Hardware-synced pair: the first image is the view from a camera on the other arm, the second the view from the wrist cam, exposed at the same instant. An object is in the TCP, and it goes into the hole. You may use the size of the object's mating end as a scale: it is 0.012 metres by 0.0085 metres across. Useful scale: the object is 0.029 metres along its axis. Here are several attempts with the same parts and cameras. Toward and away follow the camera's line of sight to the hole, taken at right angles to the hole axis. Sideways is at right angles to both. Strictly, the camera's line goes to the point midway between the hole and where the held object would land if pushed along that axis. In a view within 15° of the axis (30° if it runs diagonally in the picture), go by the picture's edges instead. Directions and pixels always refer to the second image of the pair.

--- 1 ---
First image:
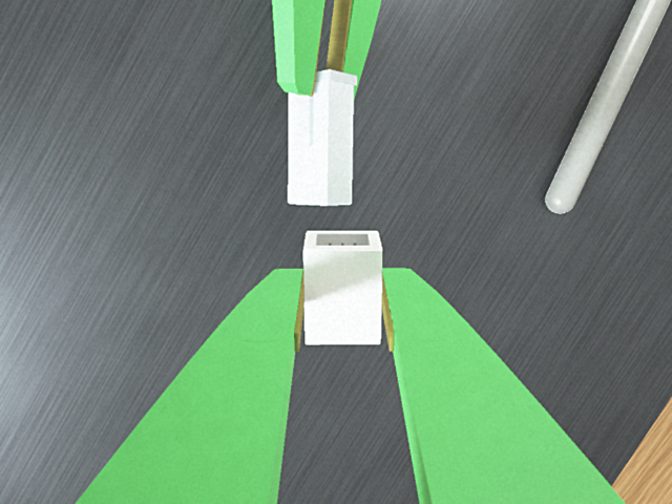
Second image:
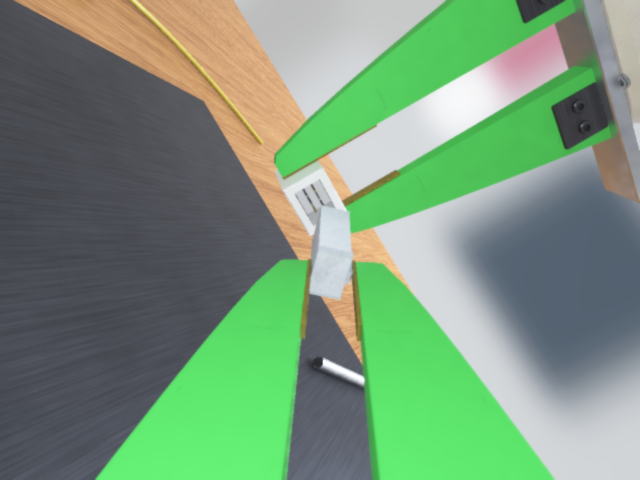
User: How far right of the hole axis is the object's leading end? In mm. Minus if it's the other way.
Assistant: 0.4
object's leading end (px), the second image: x=330, y=225
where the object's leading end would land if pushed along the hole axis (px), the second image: x=325, y=216

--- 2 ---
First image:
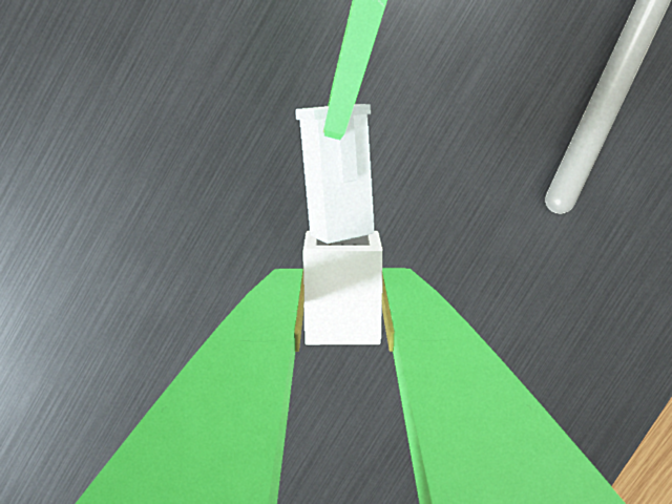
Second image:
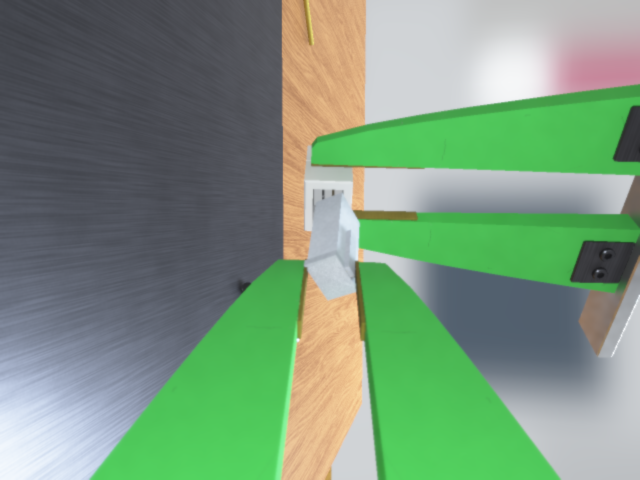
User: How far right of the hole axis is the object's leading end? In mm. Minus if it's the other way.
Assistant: 3.1
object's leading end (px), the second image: x=337, y=211
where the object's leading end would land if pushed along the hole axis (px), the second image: x=338, y=208
